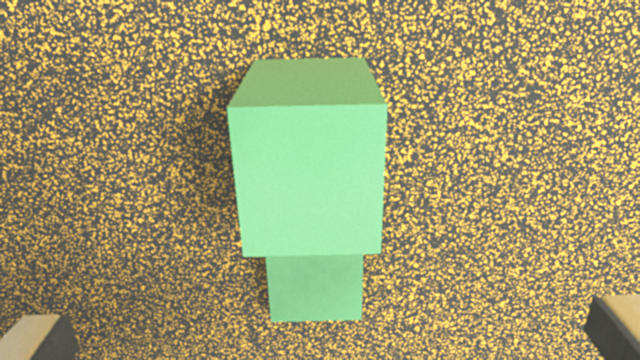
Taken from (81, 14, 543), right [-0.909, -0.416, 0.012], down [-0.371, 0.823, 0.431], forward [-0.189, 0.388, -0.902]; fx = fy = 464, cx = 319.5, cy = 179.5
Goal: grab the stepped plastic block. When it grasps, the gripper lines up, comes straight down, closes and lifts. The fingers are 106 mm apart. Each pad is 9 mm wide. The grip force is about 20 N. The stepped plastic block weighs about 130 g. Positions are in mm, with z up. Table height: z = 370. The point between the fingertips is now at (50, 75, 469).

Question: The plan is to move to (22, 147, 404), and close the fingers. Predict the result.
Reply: The fingers miss it, and close on air.
